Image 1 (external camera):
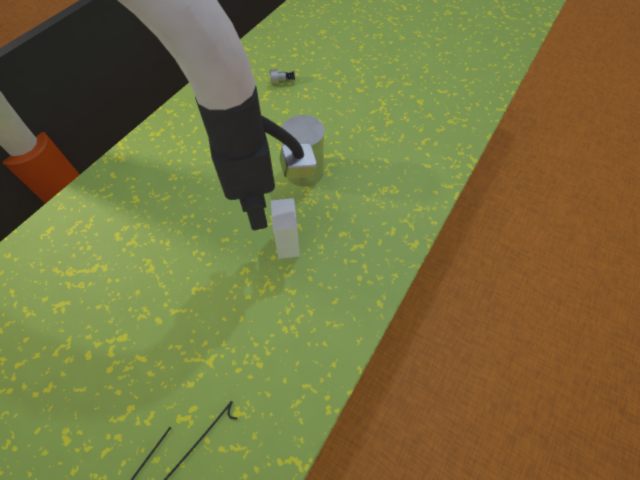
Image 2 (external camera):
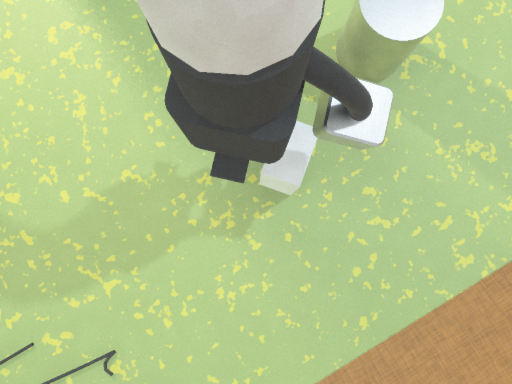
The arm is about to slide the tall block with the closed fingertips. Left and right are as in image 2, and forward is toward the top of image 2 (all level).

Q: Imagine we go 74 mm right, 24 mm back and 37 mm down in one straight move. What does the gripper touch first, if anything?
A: The tall block
